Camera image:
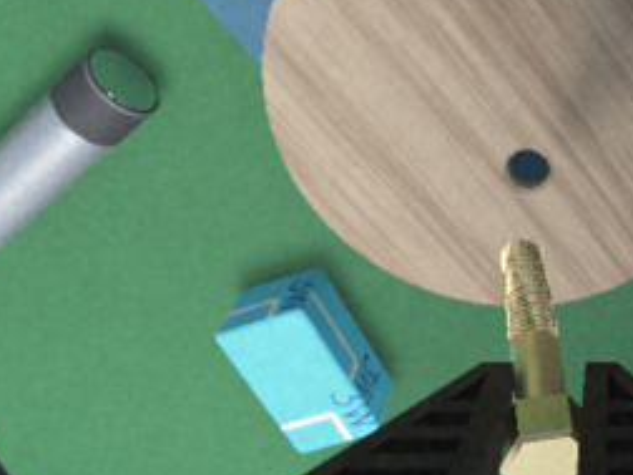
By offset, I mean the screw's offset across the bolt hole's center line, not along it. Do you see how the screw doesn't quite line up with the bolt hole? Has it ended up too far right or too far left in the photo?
It's ended up too far right.

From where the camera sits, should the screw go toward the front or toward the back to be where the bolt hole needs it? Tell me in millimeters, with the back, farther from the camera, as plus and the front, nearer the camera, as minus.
+2.1 mm

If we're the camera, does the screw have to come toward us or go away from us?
away from us

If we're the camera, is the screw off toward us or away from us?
toward us

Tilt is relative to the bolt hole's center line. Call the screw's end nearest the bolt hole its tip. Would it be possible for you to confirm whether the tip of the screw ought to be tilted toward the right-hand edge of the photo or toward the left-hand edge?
It ought to be tilted toward the right-hand edge.
